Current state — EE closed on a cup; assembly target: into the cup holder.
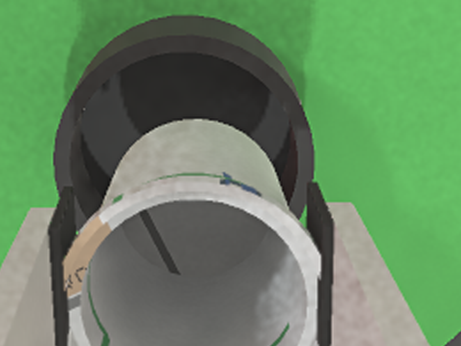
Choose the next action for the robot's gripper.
It's lined up and straight, so slide it straight in.

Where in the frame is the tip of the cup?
(195, 201)

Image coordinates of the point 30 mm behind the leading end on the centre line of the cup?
(193, 292)

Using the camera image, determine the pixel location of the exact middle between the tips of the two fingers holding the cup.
(191, 263)

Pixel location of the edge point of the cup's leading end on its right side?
(280, 205)

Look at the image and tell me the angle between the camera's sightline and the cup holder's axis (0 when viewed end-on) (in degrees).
17 degrees

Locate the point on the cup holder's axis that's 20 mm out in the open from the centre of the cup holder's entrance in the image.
(180, 211)

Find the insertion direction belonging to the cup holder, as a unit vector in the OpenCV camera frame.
[0.04, -0.34, 0.94]

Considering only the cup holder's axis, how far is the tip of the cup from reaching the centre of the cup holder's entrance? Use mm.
12 mm

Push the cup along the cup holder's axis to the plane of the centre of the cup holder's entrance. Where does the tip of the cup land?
(195, 175)

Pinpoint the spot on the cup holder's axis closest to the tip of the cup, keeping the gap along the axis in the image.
(181, 191)
